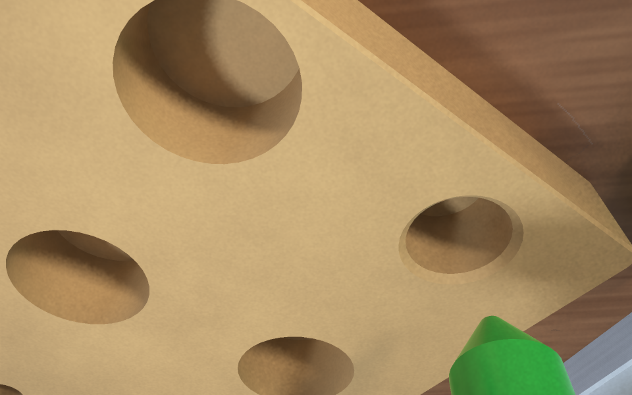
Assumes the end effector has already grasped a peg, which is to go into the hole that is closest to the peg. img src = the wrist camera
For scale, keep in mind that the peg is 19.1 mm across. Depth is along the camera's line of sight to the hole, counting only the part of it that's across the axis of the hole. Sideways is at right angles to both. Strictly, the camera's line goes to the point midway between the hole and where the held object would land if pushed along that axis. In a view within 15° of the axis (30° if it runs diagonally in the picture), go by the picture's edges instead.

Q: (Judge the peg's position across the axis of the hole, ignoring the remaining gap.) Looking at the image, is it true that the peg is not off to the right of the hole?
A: No
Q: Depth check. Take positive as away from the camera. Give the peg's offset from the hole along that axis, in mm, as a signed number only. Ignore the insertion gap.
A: +4
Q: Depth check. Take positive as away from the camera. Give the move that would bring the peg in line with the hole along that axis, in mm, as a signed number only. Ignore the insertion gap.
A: -4
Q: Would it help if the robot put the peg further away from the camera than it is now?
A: No
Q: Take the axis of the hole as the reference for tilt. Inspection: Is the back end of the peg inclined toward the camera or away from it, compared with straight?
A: The back end is inclined 4° toward the camera.
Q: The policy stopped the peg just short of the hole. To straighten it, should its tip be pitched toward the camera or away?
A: Its tip should be pitched toward the camera.
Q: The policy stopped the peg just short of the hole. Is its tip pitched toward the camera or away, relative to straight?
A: Its tip is pitched away from the camera.
